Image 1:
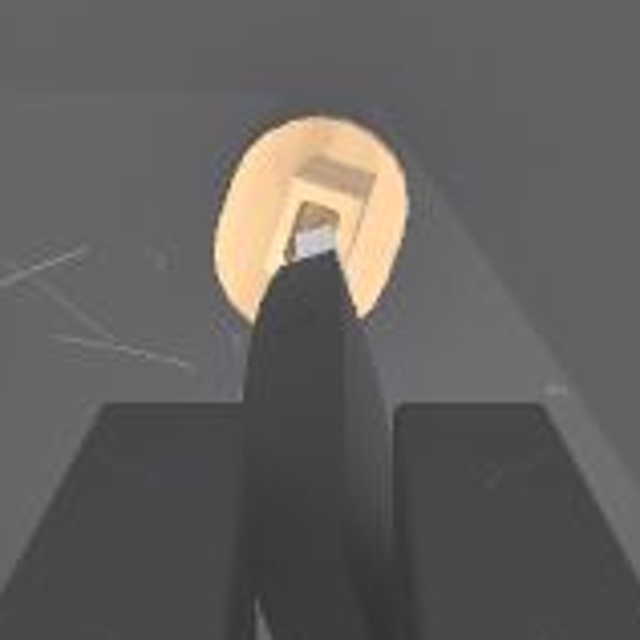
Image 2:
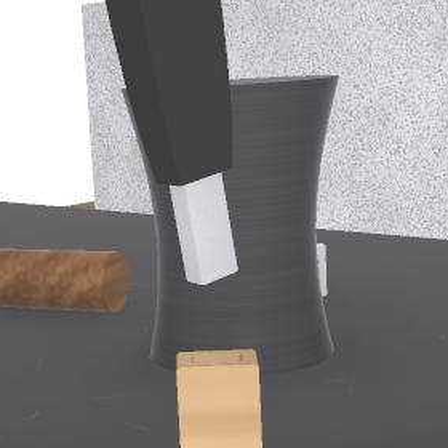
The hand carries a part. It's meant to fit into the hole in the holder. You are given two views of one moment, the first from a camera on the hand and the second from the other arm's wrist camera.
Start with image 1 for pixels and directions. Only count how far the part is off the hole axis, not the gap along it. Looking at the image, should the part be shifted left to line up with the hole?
Yes

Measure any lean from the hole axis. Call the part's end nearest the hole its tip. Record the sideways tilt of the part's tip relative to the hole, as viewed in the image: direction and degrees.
Left, 4°

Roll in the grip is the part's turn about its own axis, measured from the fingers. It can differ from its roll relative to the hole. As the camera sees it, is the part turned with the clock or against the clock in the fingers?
against

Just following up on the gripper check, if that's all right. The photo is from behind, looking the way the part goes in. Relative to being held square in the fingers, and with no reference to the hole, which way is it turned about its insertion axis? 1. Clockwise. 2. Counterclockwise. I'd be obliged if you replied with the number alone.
2

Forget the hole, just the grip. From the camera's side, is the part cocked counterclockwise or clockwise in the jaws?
counterclockwise

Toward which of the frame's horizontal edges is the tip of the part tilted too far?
Toward the top edge

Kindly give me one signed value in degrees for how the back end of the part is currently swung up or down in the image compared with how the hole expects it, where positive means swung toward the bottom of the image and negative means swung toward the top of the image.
+9°

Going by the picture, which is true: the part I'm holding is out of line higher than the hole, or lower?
lower

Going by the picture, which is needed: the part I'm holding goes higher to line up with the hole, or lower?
higher

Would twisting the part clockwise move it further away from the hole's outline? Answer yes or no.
No
